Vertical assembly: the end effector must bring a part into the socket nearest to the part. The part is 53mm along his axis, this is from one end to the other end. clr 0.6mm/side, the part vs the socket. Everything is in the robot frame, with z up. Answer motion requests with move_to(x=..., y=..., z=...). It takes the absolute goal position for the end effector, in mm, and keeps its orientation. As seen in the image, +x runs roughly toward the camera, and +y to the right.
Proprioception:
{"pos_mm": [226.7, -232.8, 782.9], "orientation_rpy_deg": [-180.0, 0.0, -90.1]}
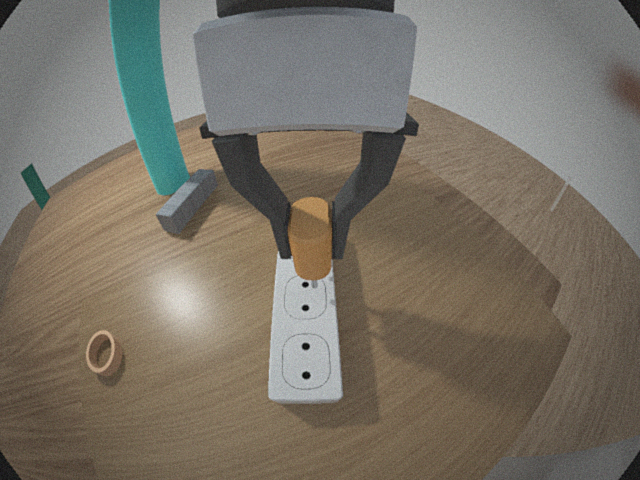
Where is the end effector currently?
[226.7, -232.8, 782.9]
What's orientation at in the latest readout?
[-180.0, 0.0, -90.1]
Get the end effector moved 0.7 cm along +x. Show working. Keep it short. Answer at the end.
Now at [226.7, -232.8, 782.9]
Move by [7.0, 0.0, 0.0]
x: 226.7 + 7.0 = 233.7
y: -232.8 + 0.0 = -232.8
z: 782.9 + 0.0 = 782.9
Answer: move_to(x=233.7, y=-232.8, z=782.9)
